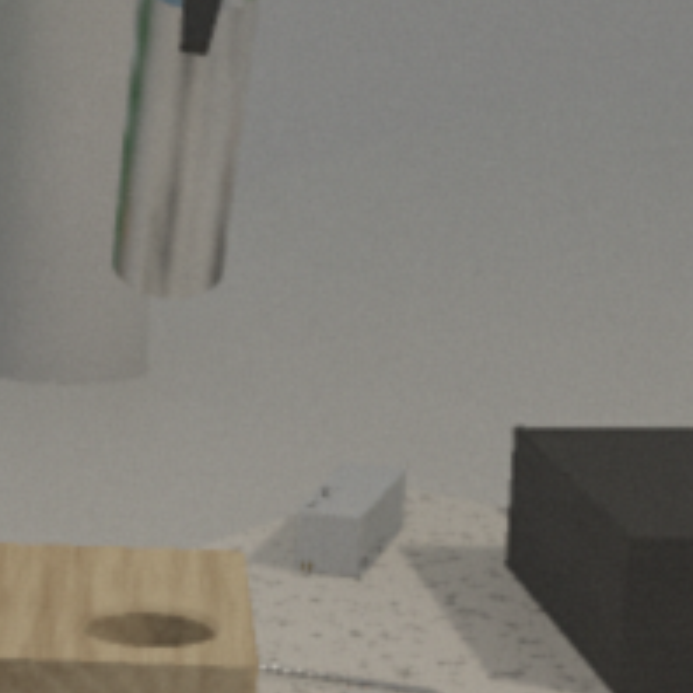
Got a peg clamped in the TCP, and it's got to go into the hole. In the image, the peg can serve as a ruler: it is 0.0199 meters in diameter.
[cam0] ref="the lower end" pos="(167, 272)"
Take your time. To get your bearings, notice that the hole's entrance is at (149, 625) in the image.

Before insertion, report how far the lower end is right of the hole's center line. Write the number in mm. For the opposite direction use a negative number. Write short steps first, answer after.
Lower end at (167, 272), hole at (149, 625)
Gap along the axis ≈ 63.8 mm
Pushed straight in, it lands at (156, 619)
Its miss has a component of 6.9 px right
Scale that way ≈ 5.55 px/mm
Offset = 6.9 / 5.55 = 1.2 mm
Final answer: 1.2

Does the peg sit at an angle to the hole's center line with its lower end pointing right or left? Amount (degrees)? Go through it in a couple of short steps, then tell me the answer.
Lower end at (167, 272)
30 mm back along its center line: (183, 130)
If it were straight, that would be at (172, 100)
The difference has a component of 11.2 px right
At about 5.9 px/mm, that's 11.2 / 5.9 = 1.9 mm
Its tail end leans asin(1.9 / 30) = 4° that way, so its lower end points left
Final answer: 4° left

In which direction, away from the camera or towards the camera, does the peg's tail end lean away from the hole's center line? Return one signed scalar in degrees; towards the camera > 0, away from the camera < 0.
28
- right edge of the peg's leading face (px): (212, 275)
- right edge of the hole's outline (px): (215, 627)
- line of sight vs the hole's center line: 73°
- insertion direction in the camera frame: [-0.01, 0.97, 0.23]
